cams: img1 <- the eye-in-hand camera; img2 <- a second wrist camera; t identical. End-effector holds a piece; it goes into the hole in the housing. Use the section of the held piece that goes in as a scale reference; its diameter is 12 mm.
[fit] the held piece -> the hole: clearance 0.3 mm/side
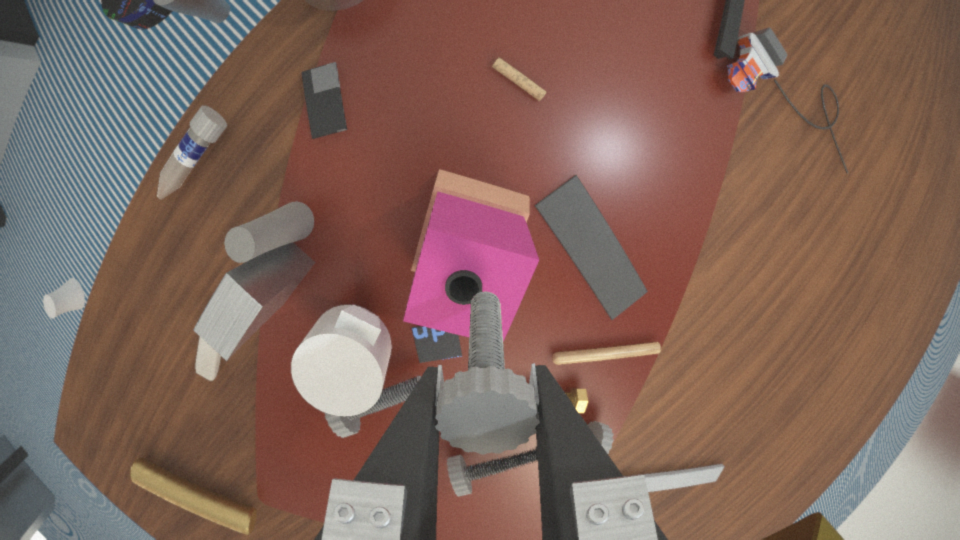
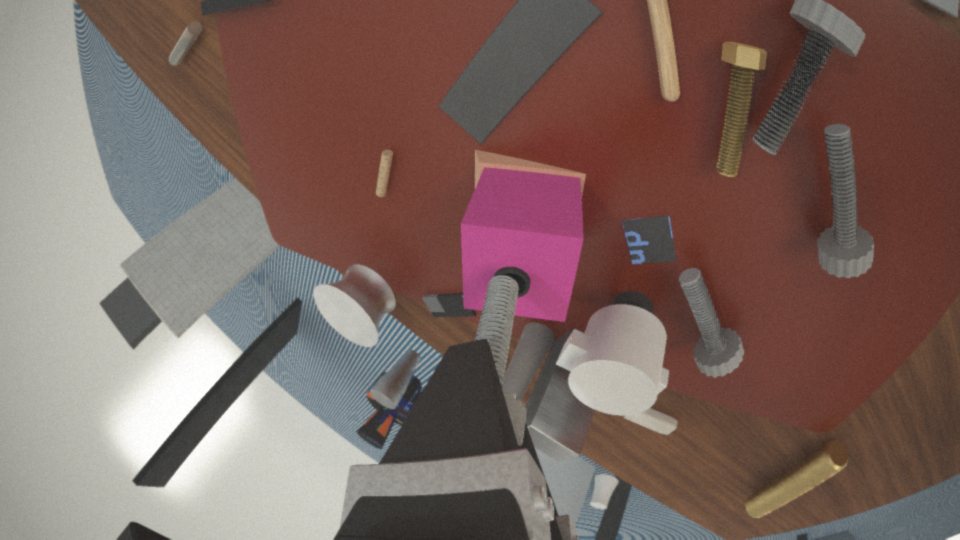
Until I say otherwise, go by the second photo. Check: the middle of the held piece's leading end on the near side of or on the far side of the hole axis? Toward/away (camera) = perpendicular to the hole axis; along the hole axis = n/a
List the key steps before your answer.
The second photo: tip at (503,285), hole at (511,284)
The first photo: tip at (485,303), hole at (463,289)
Let g be the gap along the axis, d the offset away from the second photo's camera, and s the offset to the right in the second photo
s ≈ -2.8 mm
In the second photo it looks 1.0 mm out along the axis: 0.69 g + 0.72 d + 0.01 s = 1.0
In the first photo it looks 8.8 mm across the axis (right is positive): -0.94 d - 0.35 s = 8.8
Solving: g = 10.2 mm, d = -8.3 mm
=> Near side
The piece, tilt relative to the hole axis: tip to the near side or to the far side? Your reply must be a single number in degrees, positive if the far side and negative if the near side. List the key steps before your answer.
If it were straight, the piece would be seen about 44° from end-on
It's seen about 46° from end-on
Its tail end leans 46 - 44 = 2° to the far side, so its tip points to the near side
=> -2
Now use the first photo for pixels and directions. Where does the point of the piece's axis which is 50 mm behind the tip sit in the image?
(486,396)
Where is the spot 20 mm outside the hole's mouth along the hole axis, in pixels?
(463,316)
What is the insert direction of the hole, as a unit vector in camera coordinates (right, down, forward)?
[-0.04, -0.48, 0.88]
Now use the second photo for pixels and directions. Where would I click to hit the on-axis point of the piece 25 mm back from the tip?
(493,337)
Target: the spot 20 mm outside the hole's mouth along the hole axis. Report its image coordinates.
(504,320)
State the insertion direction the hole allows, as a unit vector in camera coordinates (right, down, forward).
[0.18, -0.65, 0.74]
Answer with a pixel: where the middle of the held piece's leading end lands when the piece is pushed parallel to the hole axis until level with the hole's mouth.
(507,268)
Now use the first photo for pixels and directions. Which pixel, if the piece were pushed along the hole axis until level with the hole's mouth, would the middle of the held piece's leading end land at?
(484,290)
